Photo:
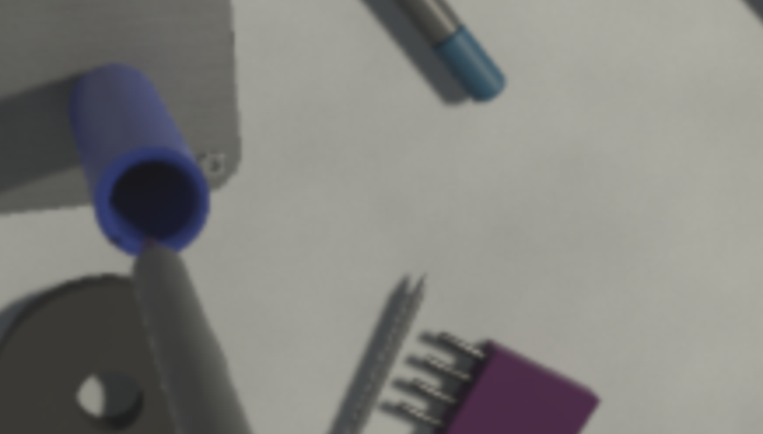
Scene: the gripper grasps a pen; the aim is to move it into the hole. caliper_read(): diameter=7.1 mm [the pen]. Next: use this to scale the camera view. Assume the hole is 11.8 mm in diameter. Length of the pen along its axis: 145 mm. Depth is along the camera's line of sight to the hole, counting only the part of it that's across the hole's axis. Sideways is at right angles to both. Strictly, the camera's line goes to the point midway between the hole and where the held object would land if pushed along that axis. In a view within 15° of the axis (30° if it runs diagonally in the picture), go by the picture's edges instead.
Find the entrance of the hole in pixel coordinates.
[152, 203]
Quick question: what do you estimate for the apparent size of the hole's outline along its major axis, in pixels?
86 px
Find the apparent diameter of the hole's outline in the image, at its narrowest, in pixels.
82 px
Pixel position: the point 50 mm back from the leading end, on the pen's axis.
[197, 384]
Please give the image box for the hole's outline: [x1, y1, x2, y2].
[109, 161, 195, 244]
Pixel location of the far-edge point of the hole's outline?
[166, 241]
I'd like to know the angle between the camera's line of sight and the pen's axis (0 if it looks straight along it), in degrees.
19°
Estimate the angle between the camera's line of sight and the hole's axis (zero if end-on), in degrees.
16°
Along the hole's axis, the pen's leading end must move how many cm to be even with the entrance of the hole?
0.3 cm
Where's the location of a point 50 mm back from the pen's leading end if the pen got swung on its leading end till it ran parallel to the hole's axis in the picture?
[192, 367]
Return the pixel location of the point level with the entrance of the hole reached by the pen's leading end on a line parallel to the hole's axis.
[144, 231]
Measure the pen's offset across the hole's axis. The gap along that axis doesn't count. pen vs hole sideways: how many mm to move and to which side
2 mm, right
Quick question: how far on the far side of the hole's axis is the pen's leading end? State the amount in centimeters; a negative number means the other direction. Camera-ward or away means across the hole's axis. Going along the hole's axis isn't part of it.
0.3
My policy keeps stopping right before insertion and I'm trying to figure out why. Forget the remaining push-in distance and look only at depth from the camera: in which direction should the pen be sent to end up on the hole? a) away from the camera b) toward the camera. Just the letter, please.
b
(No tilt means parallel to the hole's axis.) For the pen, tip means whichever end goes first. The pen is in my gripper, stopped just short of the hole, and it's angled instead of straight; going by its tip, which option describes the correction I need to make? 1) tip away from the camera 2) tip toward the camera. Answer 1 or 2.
1
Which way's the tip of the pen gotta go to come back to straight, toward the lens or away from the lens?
Away
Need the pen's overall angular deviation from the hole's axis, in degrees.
2°
